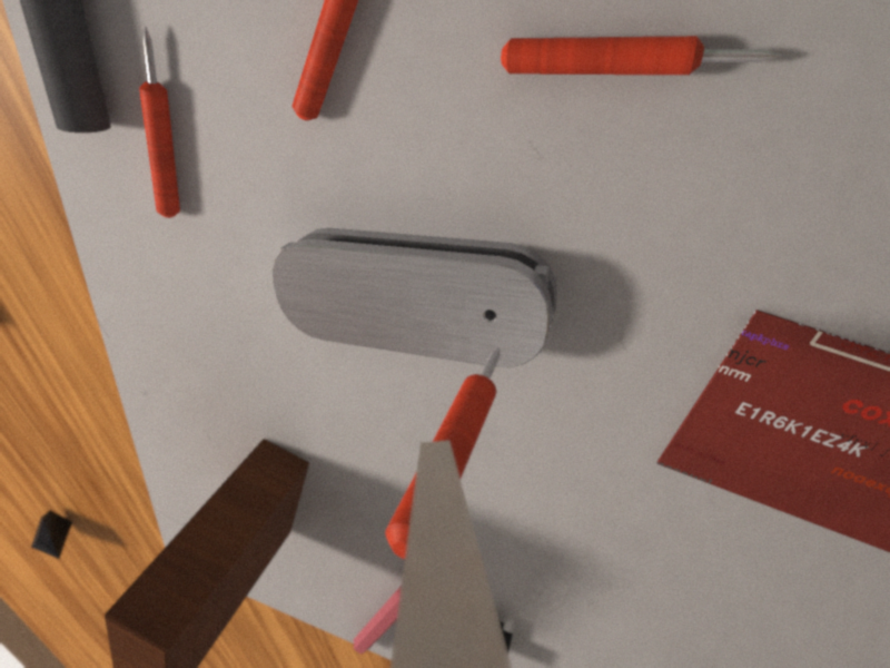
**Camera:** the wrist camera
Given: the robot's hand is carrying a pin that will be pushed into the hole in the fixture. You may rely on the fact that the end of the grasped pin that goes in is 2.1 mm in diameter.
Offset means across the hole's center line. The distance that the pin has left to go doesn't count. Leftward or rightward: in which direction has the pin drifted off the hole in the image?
Rightward
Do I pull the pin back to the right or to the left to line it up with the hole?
left
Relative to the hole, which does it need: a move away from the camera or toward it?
away
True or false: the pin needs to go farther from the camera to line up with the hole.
True
